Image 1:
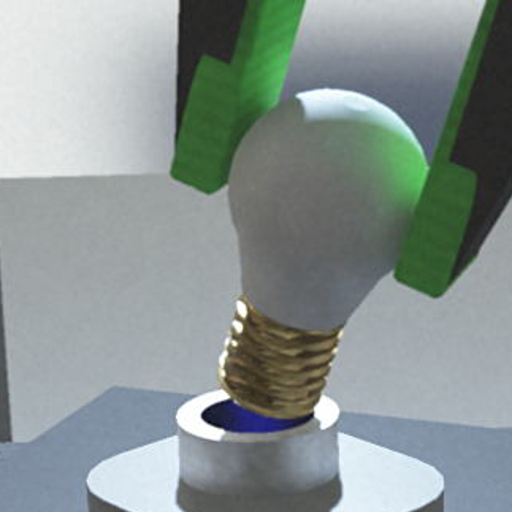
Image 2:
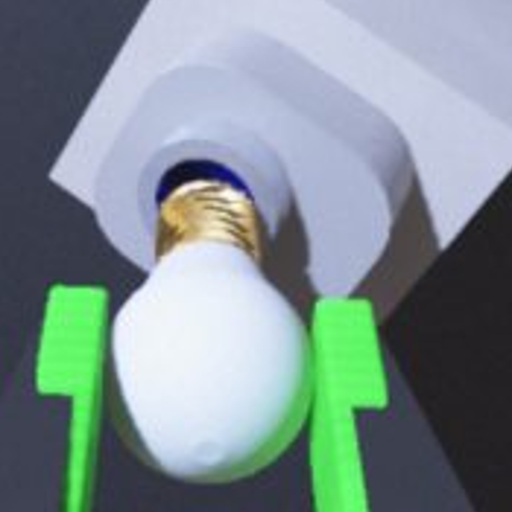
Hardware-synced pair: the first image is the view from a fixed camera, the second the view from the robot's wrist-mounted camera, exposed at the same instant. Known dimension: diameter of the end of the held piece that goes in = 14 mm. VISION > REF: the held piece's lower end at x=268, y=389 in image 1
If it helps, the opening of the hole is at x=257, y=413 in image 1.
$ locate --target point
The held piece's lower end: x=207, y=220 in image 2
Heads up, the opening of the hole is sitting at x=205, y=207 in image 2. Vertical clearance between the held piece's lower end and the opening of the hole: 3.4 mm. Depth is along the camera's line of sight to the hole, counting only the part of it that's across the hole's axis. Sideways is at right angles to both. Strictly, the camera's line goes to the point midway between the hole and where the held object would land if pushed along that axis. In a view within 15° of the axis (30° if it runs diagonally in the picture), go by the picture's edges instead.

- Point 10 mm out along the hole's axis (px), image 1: x=255, y=339
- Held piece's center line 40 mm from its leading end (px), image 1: x=353, y=113
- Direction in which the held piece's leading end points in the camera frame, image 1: [-0.26, 0.83, 0.49]
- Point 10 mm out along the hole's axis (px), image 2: x=179, y=239
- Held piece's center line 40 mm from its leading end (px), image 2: x=208, y=442
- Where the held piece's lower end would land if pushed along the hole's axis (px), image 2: x=215, y=209
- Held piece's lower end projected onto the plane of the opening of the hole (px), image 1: x=268, y=414

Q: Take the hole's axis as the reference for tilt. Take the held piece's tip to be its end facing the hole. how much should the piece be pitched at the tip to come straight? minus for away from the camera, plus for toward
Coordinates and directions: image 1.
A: +14.9°

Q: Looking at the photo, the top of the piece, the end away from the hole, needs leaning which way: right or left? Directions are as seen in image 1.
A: left

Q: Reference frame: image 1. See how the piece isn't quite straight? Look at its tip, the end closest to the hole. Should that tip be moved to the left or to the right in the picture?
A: Right

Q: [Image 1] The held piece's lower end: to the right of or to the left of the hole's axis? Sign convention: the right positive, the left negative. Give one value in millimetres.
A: 1

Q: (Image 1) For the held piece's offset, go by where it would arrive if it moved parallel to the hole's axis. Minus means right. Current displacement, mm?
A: -1 mm

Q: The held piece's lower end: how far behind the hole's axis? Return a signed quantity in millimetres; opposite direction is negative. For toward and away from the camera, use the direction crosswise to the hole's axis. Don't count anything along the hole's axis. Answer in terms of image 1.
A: -1
